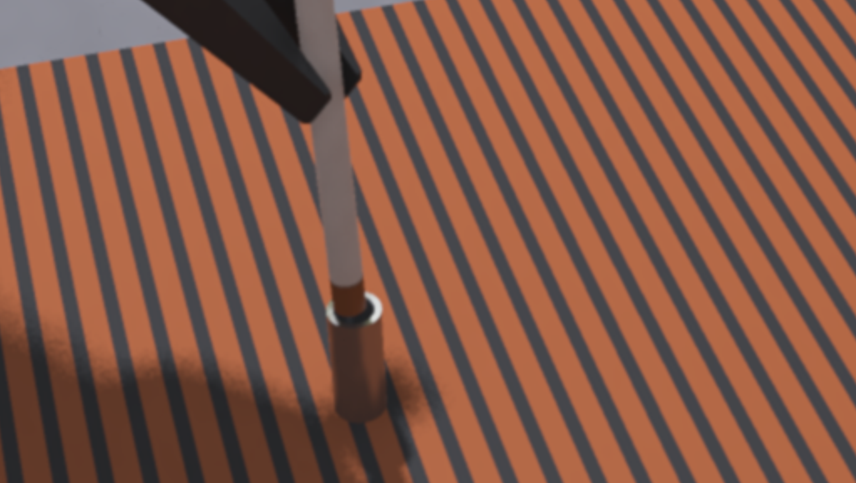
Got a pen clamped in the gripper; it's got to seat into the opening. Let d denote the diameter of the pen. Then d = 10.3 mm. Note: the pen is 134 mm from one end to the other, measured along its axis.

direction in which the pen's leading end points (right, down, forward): [0.00, 0.76, 0.66]
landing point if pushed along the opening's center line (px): (350, 312)
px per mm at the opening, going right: 3.3
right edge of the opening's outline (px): (374, 307)
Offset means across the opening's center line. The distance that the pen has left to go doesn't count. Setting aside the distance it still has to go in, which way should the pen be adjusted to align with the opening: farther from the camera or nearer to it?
Farther
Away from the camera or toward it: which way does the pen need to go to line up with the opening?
away
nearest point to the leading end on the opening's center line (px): (353, 304)
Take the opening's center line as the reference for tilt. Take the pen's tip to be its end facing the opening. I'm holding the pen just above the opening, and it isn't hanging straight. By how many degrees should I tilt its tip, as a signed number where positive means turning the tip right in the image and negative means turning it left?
-1.8°
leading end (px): (349, 307)
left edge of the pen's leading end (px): (336, 308)
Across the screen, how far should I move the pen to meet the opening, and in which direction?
1.2 mm to the right
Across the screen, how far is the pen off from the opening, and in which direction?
1.2 mm to the left
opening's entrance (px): (353, 309)
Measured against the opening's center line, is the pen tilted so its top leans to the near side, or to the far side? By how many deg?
far side, 1.0 deg
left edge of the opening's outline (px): (333, 310)
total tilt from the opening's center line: 2.1 deg
